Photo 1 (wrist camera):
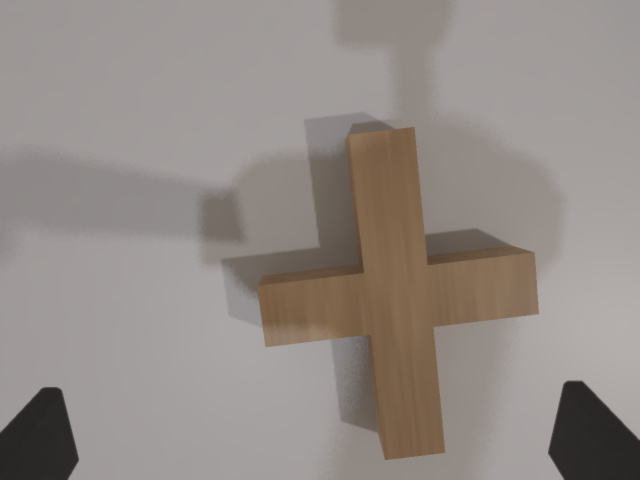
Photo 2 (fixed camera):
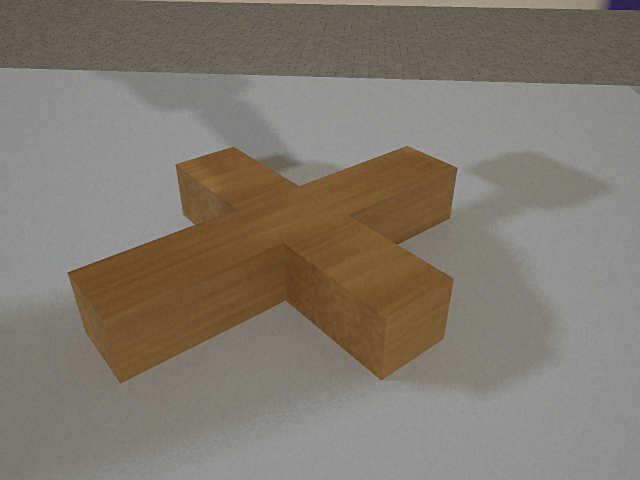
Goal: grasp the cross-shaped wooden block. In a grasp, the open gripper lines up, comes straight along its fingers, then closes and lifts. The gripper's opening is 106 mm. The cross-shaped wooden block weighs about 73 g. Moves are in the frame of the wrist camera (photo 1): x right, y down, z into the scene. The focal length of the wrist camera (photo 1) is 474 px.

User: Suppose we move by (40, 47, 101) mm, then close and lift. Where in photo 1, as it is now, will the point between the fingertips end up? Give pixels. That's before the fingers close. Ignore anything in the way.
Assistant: (410, 441)

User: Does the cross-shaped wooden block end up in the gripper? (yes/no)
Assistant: yes

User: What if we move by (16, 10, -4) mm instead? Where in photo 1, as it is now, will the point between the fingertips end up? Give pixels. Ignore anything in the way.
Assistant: (388, 476)

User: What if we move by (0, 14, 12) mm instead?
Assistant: (315, 463)

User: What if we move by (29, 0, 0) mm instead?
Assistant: (447, 422)

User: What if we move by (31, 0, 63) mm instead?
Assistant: (405, 353)
